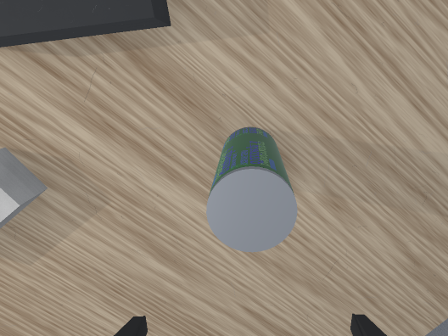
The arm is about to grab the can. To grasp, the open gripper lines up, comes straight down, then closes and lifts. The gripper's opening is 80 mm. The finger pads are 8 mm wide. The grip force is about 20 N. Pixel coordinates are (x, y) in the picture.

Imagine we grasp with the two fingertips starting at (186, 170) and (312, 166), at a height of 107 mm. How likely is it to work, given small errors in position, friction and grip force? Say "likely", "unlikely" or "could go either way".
could go either way
